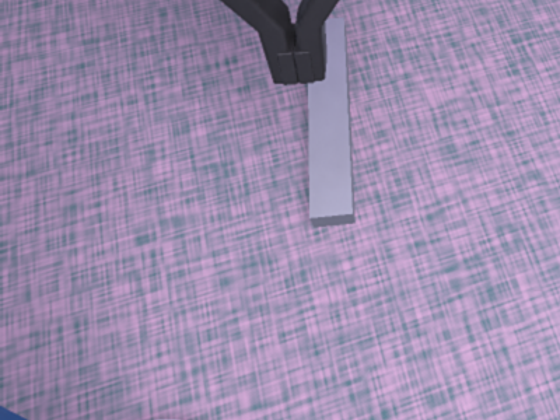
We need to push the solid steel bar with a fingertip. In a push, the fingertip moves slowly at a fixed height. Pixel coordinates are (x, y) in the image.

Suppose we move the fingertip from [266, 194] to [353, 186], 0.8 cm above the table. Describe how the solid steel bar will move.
It slides, and turns counterclockwise by about 25° (seen from above).
